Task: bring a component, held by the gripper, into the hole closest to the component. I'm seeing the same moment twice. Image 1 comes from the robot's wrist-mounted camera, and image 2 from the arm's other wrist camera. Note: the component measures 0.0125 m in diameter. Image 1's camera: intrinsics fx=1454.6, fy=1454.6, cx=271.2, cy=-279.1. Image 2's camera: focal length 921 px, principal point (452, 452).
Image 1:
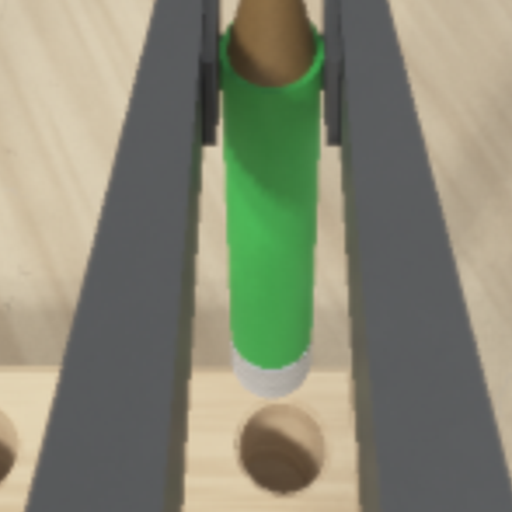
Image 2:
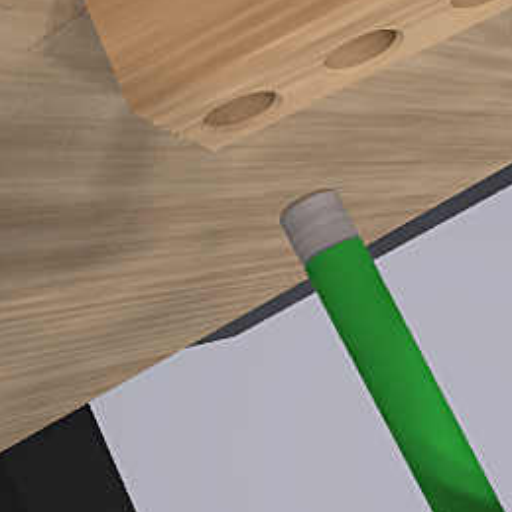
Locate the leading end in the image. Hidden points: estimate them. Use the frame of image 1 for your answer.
(271, 360)
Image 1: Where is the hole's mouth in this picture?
(283, 445)
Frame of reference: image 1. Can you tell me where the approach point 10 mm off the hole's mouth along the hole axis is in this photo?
(289, 419)
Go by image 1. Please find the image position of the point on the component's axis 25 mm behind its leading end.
(271, 284)
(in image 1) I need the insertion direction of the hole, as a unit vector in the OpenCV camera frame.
[-0.10, 0.74, 0.67]
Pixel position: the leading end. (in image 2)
(306, 203)
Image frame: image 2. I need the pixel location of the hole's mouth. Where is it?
(241, 113)
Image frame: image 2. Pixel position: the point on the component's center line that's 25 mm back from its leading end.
(367, 319)
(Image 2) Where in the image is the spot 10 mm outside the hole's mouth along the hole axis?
(263, 164)
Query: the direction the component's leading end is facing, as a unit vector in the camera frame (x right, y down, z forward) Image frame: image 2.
[-0.46, -0.88, -0.05]
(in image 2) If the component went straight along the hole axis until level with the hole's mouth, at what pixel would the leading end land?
(268, 112)
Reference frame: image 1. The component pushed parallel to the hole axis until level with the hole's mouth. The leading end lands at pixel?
(260, 410)
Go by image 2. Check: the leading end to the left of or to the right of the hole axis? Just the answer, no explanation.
Right
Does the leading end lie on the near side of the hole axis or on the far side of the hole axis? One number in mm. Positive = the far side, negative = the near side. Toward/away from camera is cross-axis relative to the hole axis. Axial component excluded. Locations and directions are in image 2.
5
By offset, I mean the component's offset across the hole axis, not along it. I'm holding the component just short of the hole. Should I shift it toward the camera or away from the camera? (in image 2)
I should shift it toward the camera.
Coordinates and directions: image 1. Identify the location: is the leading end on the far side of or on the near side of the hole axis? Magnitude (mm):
4 mm to the far side
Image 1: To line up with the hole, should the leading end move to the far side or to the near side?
Near side
